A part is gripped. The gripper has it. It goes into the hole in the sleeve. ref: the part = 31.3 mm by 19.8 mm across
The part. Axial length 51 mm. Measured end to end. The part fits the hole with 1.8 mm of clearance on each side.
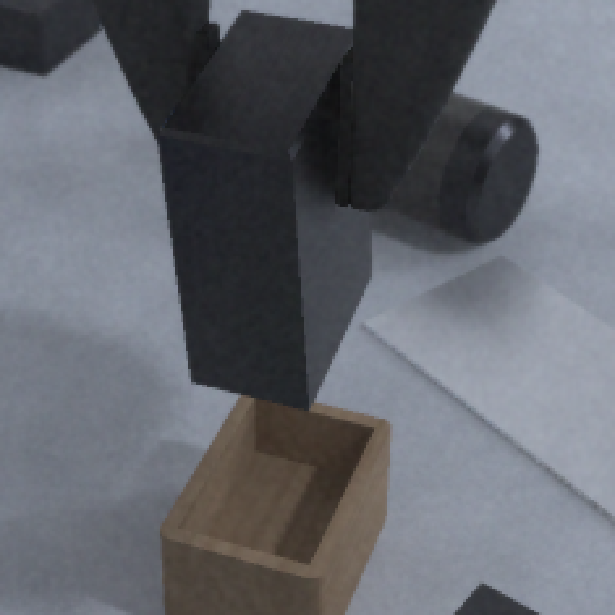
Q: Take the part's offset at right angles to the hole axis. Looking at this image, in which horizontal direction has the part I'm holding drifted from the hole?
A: To the right.

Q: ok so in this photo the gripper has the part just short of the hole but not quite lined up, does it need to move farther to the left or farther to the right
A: farther to the left

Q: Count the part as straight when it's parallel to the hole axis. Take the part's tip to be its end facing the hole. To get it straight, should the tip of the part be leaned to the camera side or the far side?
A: Lean it 7° to the camera side.

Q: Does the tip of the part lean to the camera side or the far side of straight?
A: It leans to the far side, by 7°.

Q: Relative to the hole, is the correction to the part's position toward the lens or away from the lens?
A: Toward the lens

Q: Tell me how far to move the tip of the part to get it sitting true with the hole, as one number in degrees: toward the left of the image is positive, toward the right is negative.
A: 3°

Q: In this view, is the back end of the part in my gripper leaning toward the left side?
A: Yes

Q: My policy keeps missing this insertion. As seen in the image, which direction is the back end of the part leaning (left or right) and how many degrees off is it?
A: Left, 3 degrees
